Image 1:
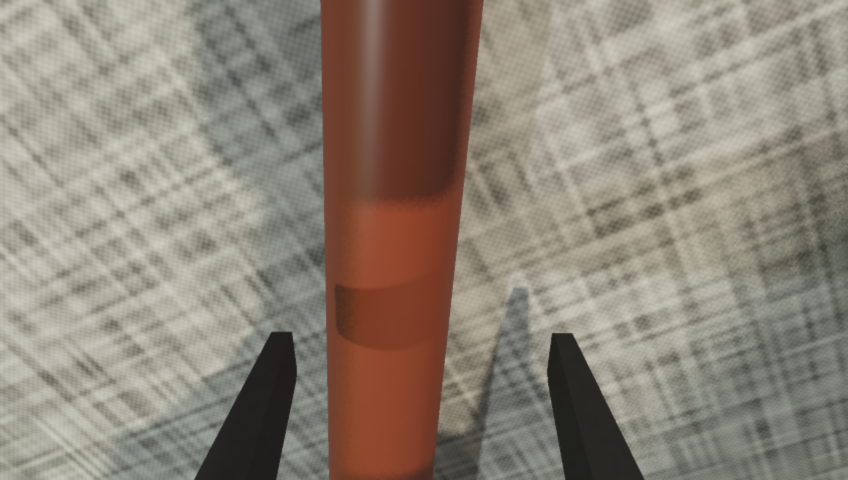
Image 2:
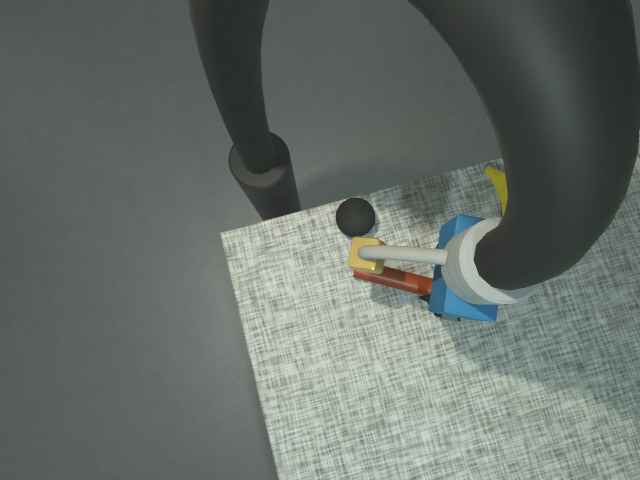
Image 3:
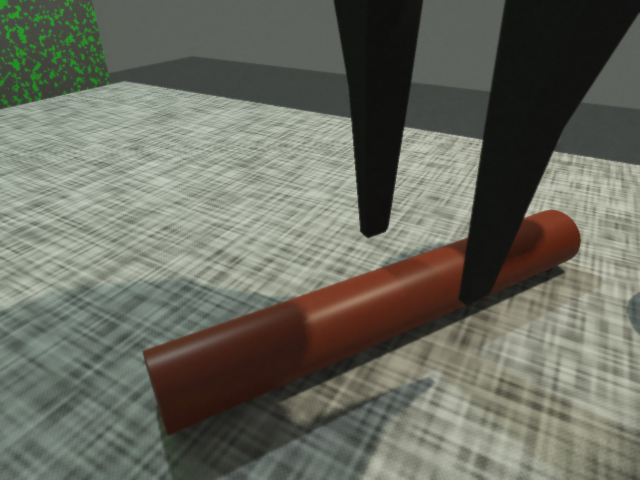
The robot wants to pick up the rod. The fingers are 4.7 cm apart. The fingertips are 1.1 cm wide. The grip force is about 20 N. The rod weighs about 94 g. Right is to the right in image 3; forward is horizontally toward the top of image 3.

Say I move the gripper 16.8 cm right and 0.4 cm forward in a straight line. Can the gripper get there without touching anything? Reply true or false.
false
